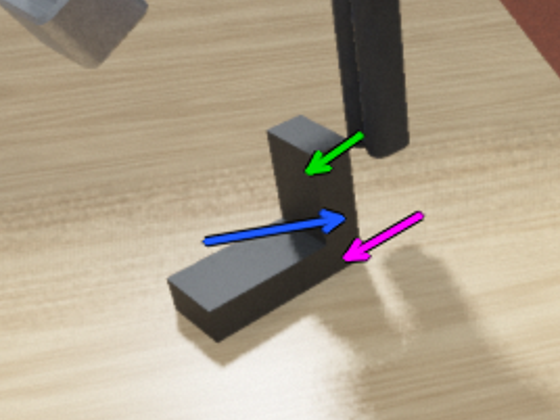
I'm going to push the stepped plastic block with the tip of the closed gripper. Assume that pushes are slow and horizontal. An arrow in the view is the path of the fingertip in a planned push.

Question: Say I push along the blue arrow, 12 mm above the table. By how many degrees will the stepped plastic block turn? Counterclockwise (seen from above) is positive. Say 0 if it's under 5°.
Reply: -16
